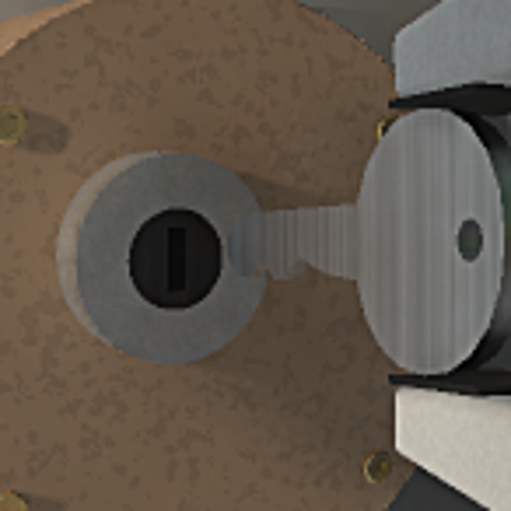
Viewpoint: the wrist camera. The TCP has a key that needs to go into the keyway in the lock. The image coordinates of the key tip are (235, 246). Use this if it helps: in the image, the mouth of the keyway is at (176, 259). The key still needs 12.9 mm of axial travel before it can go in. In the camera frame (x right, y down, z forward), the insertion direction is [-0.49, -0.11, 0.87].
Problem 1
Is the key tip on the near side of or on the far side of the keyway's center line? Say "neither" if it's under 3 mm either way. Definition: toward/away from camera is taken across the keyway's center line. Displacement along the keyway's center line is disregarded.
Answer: neither
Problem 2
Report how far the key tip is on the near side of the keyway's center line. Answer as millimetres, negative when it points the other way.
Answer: -2
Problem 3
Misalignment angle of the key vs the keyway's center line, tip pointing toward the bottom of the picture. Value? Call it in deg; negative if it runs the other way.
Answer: 6
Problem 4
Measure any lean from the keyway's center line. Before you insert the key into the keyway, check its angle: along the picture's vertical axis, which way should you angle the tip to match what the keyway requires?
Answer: Up
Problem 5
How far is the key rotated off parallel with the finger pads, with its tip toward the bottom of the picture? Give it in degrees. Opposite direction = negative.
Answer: 0
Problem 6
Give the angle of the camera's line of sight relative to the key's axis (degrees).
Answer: 25
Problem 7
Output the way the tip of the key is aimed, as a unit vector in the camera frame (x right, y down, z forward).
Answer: [-0.47, 0.00, 0.88]
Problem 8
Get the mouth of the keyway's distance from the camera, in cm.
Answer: 17.1 cm
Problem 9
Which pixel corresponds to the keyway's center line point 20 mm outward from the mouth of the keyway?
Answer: (240, 277)
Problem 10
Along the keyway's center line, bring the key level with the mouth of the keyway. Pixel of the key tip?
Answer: (194, 237)
